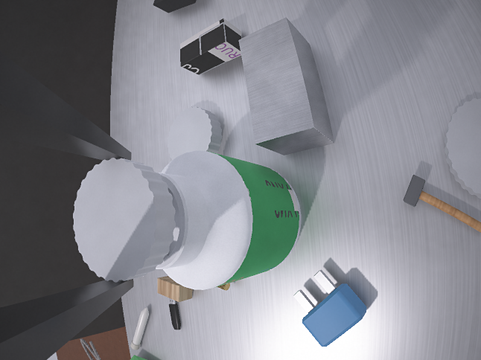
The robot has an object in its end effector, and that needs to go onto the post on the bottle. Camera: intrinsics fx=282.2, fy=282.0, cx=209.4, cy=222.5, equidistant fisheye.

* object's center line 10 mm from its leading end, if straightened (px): (111, 220)

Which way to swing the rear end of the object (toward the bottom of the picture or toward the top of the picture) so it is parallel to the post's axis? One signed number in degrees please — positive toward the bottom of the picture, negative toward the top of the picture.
0
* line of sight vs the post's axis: 53°

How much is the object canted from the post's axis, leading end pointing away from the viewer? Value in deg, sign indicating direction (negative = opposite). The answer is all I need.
14

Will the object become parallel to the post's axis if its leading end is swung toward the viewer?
yes
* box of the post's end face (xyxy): [128, 174, 185, 267]
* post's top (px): (153, 221)
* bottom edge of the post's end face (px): (154, 267)
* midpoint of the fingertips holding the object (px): (125, 219)
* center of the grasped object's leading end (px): (128, 219)
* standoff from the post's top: 17 mm
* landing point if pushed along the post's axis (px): (154, 219)
